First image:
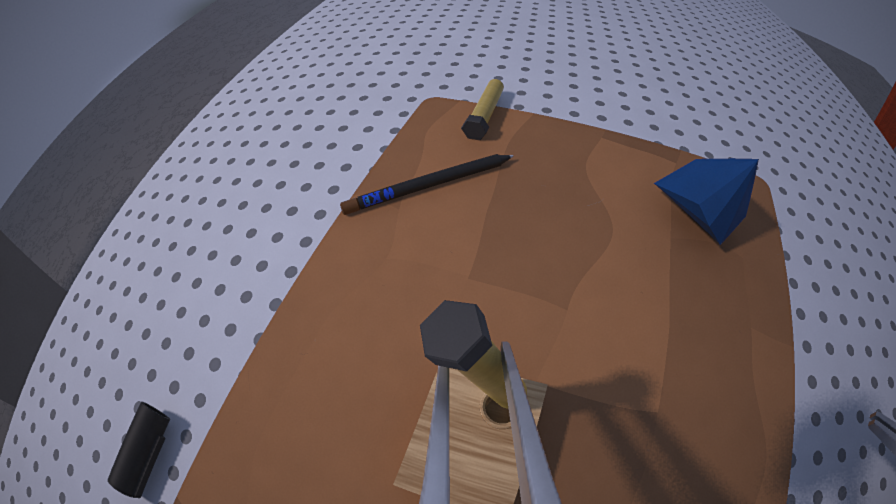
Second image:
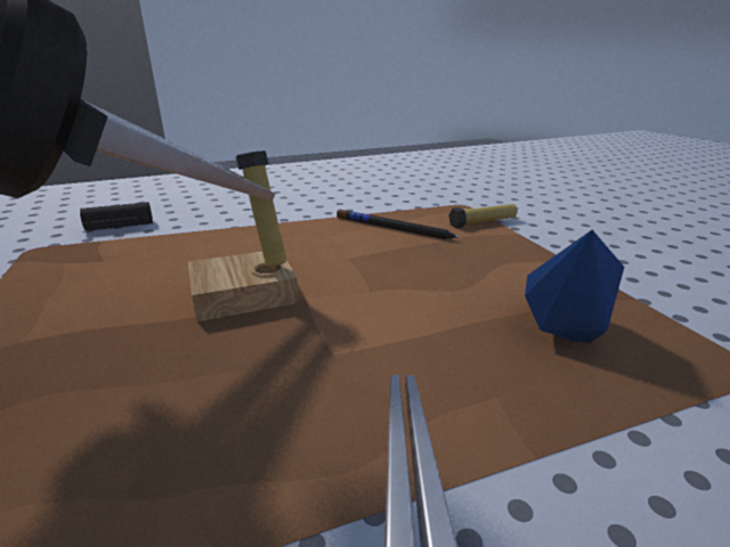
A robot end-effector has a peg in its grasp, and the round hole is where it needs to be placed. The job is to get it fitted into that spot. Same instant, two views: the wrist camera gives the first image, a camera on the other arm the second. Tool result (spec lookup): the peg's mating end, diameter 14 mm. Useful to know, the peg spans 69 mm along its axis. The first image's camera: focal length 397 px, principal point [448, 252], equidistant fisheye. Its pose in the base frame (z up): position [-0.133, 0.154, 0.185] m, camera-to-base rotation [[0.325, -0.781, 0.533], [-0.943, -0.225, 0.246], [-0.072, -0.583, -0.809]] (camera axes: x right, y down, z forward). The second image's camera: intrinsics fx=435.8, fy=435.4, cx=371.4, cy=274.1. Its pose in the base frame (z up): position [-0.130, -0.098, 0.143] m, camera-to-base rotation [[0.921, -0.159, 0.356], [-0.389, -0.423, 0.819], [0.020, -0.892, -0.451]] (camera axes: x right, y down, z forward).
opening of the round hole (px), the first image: [502, 406]
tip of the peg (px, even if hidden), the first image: [511, 393]
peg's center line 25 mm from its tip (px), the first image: [495, 376]
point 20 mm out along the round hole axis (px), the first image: [505, 393]
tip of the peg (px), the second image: [276, 264]
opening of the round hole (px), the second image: [267, 267]
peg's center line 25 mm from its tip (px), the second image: [267, 225]
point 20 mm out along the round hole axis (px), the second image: [264, 238]
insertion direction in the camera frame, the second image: [-0.02, 0.89, 0.45]
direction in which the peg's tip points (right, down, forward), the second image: [0.18, 0.96, 0.23]
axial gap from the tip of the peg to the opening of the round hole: 2 mm
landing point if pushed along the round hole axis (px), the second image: [277, 267]
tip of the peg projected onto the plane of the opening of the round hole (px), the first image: [511, 394]

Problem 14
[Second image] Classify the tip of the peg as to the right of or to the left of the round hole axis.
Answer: right

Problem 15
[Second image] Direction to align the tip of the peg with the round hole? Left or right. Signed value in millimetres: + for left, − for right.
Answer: 6

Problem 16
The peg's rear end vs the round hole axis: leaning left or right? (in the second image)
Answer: left

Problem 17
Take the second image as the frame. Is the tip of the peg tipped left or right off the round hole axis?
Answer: right

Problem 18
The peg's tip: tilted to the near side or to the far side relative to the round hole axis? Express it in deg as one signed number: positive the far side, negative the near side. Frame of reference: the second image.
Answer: -15.9

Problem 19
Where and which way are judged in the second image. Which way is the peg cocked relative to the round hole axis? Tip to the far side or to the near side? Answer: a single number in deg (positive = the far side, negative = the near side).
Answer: -15.9

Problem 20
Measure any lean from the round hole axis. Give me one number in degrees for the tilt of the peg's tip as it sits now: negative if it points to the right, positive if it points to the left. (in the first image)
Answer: -17.7°

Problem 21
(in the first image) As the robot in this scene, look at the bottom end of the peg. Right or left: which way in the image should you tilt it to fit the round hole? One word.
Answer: left
